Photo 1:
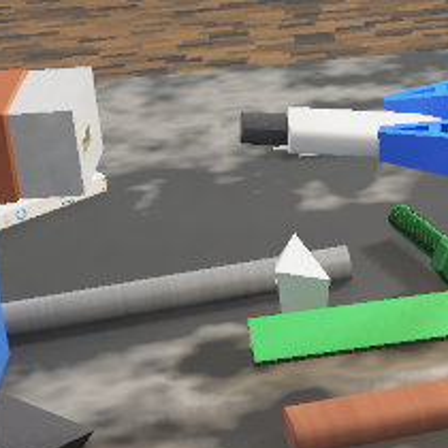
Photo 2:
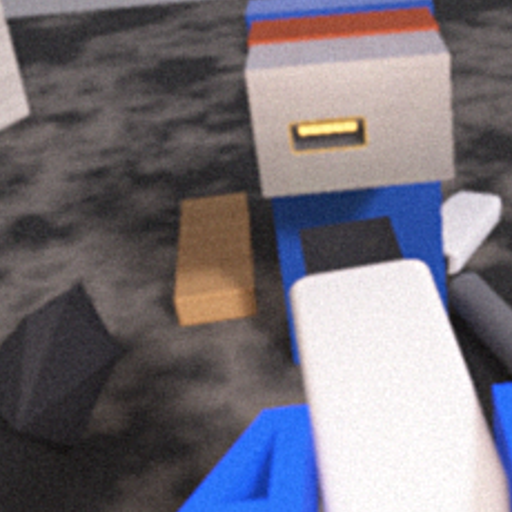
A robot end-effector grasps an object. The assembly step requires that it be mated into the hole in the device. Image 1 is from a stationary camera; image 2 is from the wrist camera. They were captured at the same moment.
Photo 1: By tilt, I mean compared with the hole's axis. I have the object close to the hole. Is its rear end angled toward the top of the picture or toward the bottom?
Bottom
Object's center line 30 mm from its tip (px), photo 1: (357,133)
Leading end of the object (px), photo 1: (240,127)
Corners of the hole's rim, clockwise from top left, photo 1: (88,122), (91,140), (84,157), (81,138)
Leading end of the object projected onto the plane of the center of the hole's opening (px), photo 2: (336,133)
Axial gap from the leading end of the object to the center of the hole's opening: 40 mm

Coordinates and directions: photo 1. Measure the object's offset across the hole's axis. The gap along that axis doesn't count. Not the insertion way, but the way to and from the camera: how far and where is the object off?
1 mm too far from the camera
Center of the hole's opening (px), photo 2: (328,134)
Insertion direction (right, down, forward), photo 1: [-1.00, 0.06, 0.05]
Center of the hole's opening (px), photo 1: (86,139)
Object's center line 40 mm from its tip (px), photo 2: (407,467)
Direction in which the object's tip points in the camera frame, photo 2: [-0.21, -0.57, 0.80]
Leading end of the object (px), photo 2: (345,235)
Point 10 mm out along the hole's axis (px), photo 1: (125,137)

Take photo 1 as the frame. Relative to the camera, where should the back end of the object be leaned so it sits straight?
Toward the camera

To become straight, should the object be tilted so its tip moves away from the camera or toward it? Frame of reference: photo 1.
It should be tilted so its tip moves away from the camera.
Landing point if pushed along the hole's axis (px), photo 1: (87,137)
